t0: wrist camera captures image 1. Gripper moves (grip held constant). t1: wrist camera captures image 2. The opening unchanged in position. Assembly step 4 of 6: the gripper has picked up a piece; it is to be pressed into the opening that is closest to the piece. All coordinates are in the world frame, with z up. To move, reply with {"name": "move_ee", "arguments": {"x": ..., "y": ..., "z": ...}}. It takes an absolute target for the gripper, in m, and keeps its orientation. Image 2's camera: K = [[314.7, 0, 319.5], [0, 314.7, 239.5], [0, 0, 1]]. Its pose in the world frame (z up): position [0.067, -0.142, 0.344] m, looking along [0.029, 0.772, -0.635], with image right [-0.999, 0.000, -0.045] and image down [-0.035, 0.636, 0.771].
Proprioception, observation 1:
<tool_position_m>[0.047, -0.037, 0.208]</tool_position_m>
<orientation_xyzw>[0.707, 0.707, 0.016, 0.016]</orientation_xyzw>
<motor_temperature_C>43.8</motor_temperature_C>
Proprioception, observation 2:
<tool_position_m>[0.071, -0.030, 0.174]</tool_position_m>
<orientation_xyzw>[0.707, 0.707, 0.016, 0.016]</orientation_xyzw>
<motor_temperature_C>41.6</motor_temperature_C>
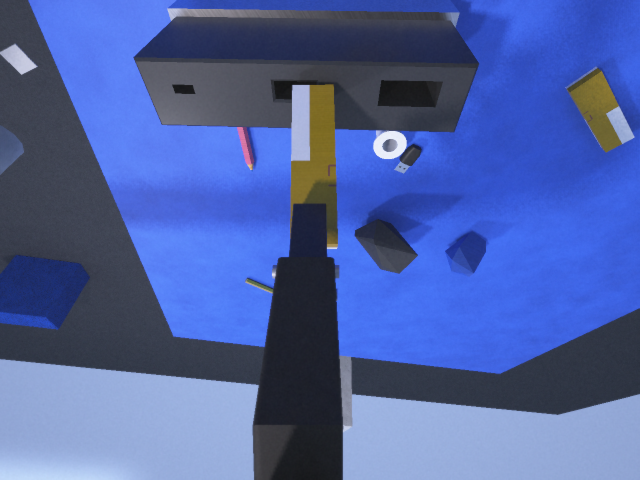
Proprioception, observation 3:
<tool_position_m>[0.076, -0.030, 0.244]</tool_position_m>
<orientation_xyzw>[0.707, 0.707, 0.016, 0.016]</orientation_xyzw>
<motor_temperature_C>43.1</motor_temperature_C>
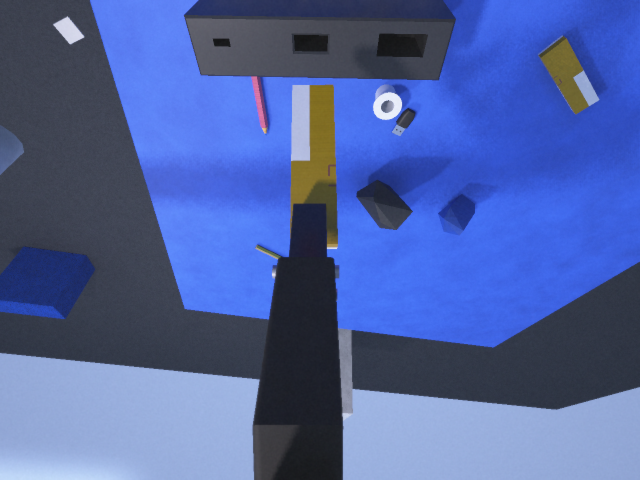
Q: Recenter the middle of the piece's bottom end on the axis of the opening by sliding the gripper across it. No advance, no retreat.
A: {"name": "move_ee", "arguments": {"x": 0.082, "y": -0.028, "z": 0.244}}
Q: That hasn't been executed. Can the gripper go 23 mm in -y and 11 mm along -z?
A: {"name": "move_ee", "arguments": {"x": 0.076, "y": -0.053, "z": 0.233}}
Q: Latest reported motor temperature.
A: 43.1 C
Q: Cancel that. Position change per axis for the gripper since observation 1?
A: [0.029, 0.007, 0.036]
